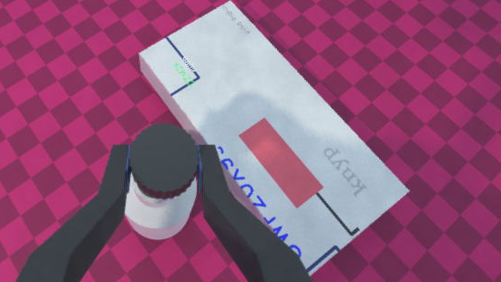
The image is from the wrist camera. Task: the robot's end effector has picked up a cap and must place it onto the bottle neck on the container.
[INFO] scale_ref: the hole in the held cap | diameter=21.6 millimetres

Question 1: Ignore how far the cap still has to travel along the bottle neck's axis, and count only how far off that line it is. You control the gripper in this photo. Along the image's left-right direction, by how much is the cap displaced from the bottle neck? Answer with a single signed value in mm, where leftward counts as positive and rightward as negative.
-3 mm
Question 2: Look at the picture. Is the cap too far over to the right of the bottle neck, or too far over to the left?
right
